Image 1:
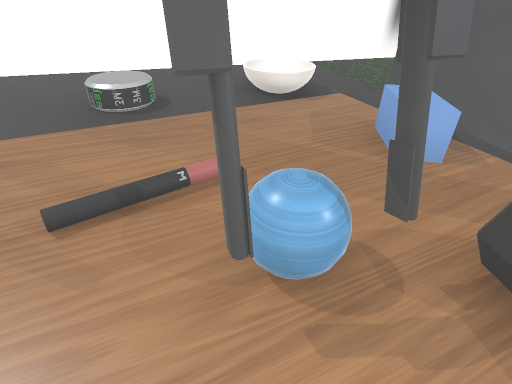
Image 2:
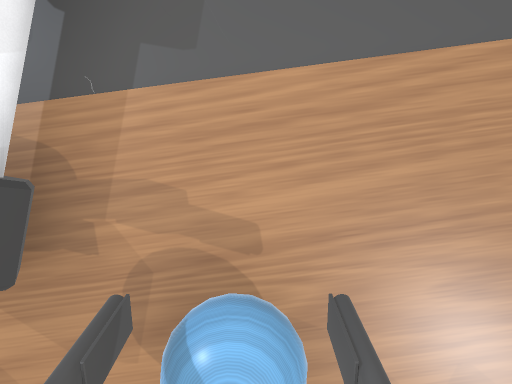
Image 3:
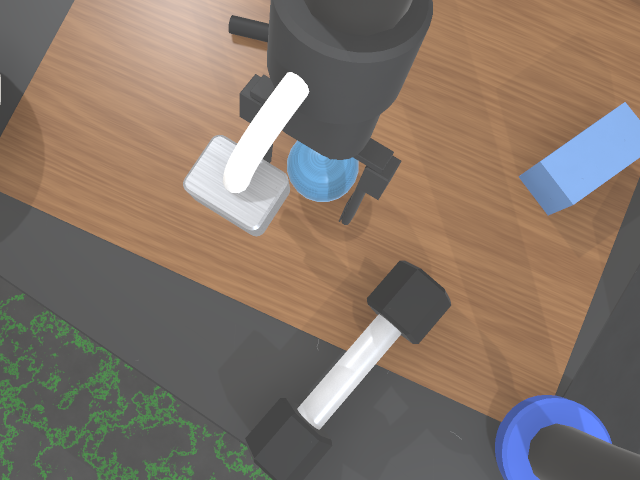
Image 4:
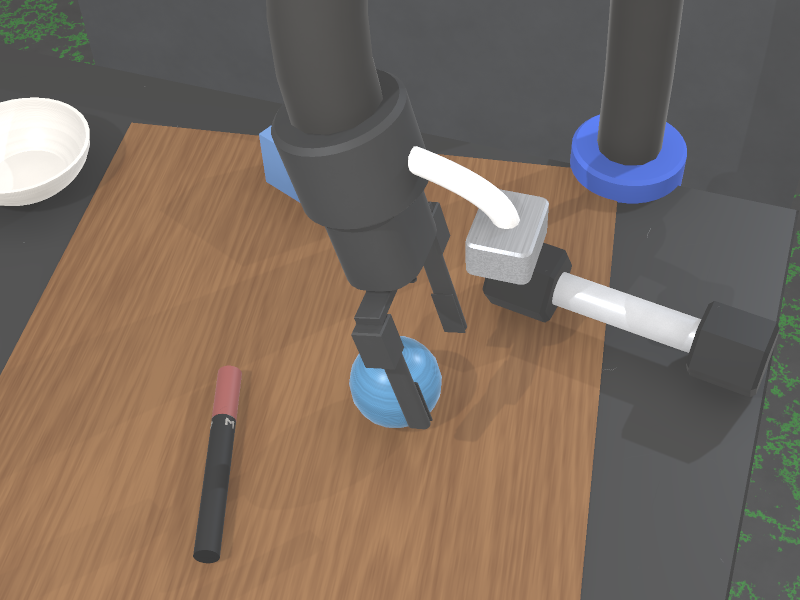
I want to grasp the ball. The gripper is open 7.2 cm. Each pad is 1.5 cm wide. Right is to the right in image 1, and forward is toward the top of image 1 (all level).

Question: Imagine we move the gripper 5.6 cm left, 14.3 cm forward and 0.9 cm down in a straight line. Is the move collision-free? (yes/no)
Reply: yes
